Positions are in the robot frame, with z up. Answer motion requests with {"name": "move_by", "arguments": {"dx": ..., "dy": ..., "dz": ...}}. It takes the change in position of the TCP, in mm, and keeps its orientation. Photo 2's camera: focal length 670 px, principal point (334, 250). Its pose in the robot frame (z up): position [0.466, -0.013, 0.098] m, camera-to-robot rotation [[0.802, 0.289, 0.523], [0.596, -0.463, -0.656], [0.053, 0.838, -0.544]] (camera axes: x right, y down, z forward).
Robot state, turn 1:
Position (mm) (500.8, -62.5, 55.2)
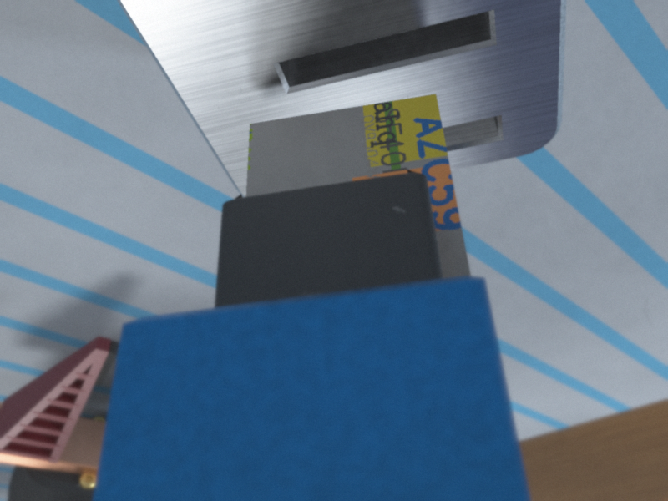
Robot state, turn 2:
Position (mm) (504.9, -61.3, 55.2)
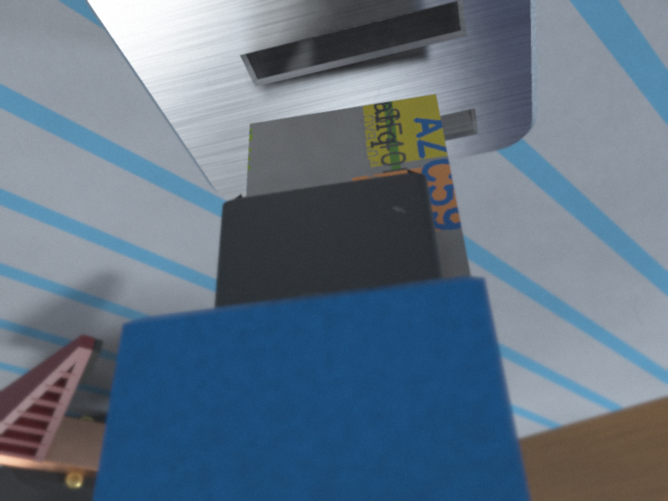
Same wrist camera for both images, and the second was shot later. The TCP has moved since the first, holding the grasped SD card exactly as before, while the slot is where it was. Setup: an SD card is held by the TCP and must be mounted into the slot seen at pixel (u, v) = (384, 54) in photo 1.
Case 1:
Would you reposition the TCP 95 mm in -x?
{"name": "move_by", "arguments": {"dx": -95.0, "dy": 0.0, "dz": 0.0}}
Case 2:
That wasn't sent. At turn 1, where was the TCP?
(500.8, -62.5, 55.2)
